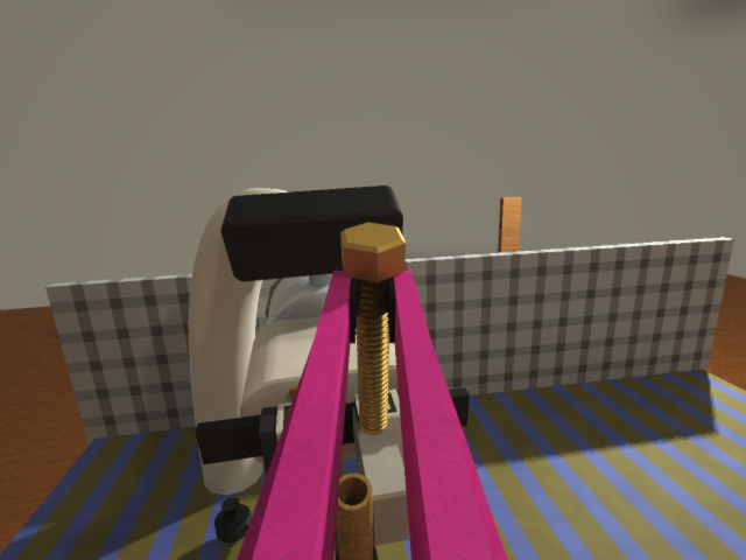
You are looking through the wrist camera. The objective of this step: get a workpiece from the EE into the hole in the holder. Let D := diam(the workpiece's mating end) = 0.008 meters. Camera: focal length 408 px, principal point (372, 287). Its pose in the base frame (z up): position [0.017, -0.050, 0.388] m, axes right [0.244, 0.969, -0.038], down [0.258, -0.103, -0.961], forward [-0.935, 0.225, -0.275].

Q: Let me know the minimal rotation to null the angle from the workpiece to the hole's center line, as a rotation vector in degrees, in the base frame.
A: [0, 0, 0]

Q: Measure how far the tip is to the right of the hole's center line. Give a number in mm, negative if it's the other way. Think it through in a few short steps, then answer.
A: Tip at (373, 424), hole at (352, 490)
Gap along the axis ≈ 18.1 mm
Pushed straight in, it lands at (373, 465)
Its miss has a component of 21.7 px to the right
Scale that way ≈ 3.42 px/mm
Offset = 21.7 / 3.42 = 6.3 mm
=> 6.3

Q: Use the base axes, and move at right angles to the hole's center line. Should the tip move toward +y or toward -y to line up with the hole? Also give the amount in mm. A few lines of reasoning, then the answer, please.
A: Move to the right ≈ -6.3 mm, along [0.20, 0.98, -0.02]
Move further from the camera ≈ -7.9 mm, along [-0.94, 0.20, 0.27]
y: -6.3 × 0.98 + -7.9 × 0.2 = -7.8 mm
=> 7.8 mm -y

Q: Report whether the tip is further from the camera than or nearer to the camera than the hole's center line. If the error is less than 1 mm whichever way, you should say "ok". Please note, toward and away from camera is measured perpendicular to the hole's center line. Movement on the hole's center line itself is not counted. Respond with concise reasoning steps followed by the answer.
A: Tip at (373, 424), hole at (352, 490)
Gap along the axis ≈ 18.1 mm
Pushed straight in, it lands at (373, 465)
Its miss has a component of 24.7 px further from the camera
Scale that way ≈ 3.14 px/mm
Offset = 24.7 / 3.14 = 7.9 mm
=> Further

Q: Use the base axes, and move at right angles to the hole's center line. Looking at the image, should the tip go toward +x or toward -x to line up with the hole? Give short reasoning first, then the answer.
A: Move to the right ≈ -6.3 mm, along [0.20, 0.98, -0.02]
Move further from the camera ≈ -7.9 mm, along [-0.94, 0.20, 0.27]
x: -6.3 × 0.2 + -7.9 × -0.94 = 6.2 mm
=> +x

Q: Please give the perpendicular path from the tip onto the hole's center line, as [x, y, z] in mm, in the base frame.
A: [6.1, -7.8, -2.0]

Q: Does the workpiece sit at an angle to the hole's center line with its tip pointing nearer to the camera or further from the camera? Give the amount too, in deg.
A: 0 deg
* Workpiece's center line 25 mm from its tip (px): (373, 355)
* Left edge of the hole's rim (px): (337, 491)
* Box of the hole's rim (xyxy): [337, 477, 367, 505]
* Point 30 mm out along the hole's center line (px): (348, 418)
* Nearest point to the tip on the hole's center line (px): (350, 449)
